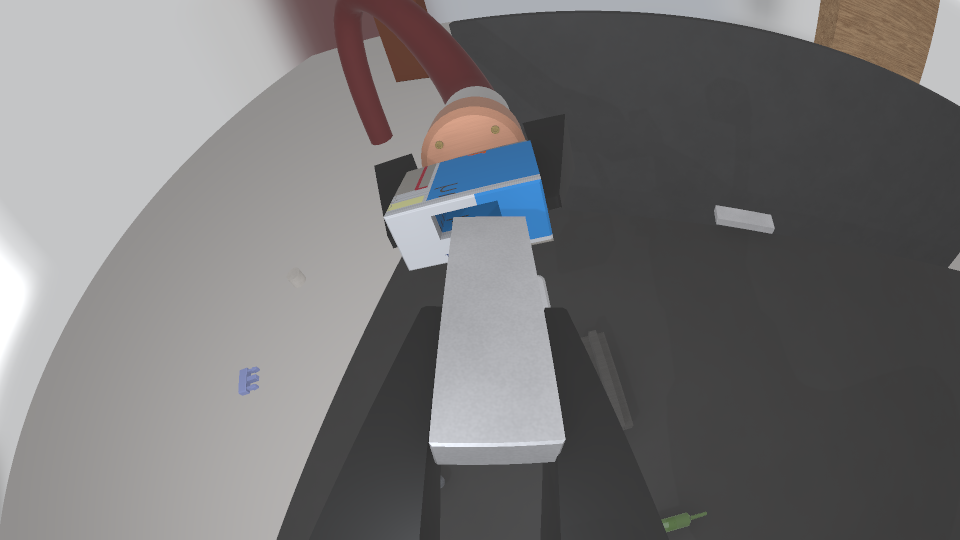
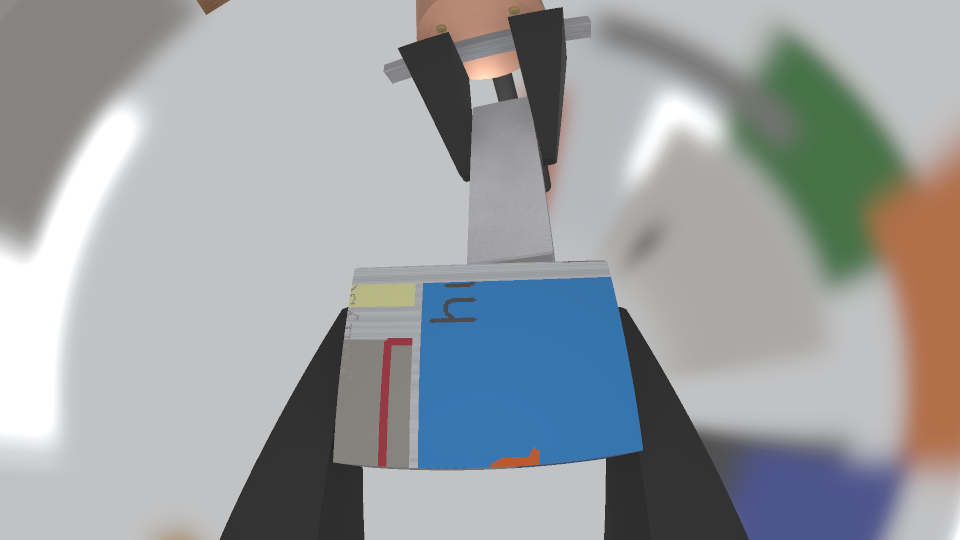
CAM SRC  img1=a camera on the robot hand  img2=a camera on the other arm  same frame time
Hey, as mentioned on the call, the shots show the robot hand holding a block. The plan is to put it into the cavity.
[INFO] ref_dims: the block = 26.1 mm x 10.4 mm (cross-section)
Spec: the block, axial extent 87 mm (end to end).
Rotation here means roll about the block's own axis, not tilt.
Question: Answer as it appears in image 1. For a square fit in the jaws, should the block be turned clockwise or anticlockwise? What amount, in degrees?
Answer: 0°
